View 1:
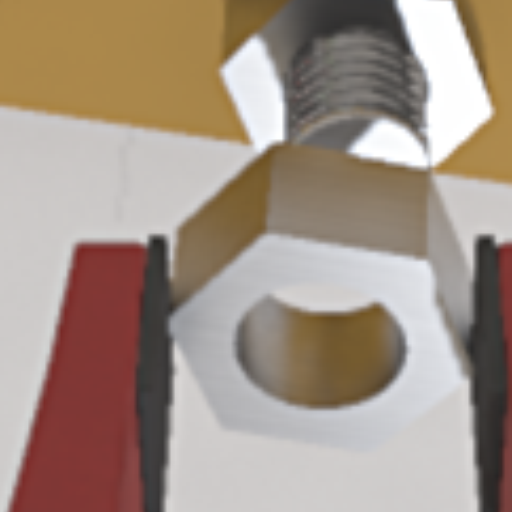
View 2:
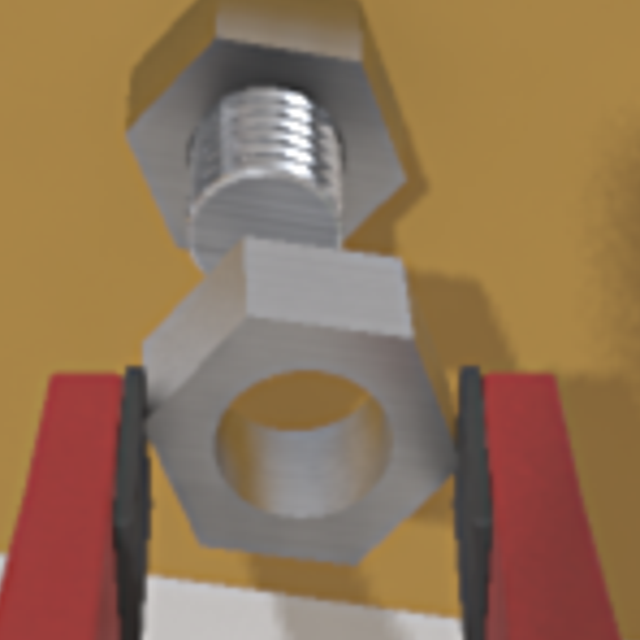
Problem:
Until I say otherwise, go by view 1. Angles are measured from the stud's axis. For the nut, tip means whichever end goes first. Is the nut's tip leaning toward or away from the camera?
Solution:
It's leaning toward the camera.
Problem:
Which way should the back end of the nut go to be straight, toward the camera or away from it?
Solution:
Toward the camera, by 3°.
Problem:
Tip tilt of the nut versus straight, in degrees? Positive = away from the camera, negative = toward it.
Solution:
-3°
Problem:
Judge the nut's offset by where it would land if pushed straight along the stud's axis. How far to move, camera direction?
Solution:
2 mm away from the camera.
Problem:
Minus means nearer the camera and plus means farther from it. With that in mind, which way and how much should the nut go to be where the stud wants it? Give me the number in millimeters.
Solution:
+2 mm
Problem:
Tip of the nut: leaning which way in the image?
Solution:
Right
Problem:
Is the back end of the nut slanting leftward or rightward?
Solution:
It slants leftward.
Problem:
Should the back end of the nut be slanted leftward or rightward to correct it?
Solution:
It should be slanted rightward.
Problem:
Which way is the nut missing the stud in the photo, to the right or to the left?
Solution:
It's missing it to the left.
